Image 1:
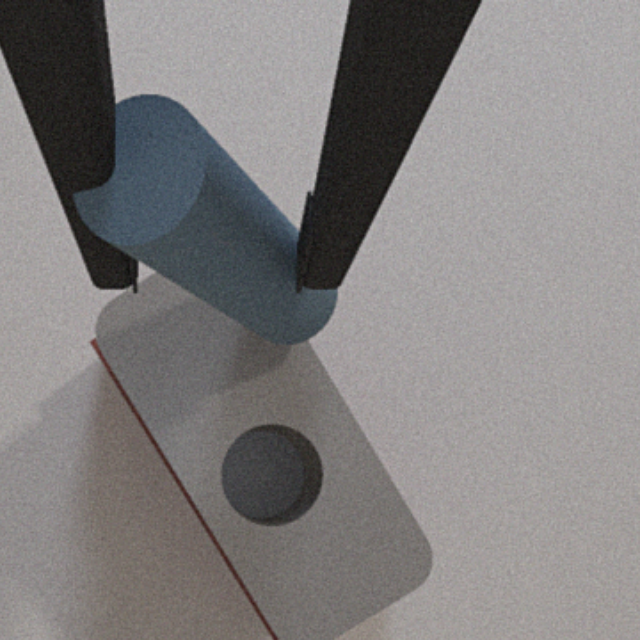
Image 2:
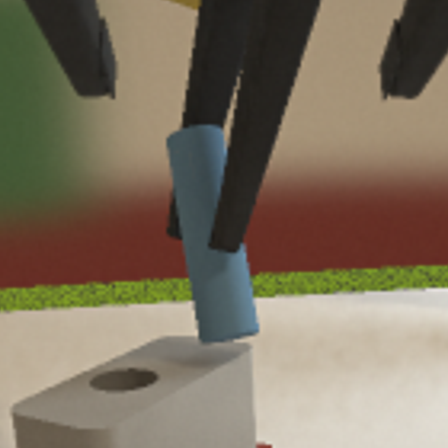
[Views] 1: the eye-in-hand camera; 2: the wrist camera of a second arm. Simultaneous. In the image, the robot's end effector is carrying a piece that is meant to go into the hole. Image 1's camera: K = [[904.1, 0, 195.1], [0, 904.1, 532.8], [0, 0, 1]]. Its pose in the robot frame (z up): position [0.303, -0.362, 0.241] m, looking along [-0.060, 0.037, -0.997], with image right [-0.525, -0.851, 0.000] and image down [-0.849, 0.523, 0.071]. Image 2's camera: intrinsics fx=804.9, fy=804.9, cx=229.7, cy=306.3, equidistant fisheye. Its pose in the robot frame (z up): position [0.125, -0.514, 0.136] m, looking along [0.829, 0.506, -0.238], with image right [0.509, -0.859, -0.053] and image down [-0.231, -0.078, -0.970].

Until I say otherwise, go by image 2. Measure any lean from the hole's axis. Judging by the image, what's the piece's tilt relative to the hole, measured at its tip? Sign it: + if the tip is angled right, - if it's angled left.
5.3°
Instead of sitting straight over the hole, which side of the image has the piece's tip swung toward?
Right
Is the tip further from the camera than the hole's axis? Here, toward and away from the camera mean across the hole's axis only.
yes
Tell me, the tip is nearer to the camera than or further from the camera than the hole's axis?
further
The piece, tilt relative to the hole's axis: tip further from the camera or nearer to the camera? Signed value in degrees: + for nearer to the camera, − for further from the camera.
22.4
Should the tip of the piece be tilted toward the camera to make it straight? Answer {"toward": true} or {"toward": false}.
{"toward": false}
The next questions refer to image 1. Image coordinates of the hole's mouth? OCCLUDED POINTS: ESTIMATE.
(272, 475)
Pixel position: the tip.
(290, 296)
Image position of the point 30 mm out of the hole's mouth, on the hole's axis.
(287, 476)
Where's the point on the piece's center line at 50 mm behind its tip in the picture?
(183, 208)
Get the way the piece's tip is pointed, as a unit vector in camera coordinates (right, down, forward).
[0.39, 0.00, 0.92]
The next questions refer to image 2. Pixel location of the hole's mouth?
(123, 379)
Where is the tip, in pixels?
(229, 337)
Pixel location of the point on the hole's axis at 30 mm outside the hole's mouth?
(114, 276)
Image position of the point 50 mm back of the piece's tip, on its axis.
(201, 178)
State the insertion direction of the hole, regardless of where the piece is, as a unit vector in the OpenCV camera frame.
[0.05, 0.97, 0.24]
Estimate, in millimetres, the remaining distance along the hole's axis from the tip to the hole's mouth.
7.2 mm
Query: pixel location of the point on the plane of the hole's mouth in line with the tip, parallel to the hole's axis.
(231, 360)
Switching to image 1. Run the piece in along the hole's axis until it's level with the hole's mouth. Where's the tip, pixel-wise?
(286, 303)
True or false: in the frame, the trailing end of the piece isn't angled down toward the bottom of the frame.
True
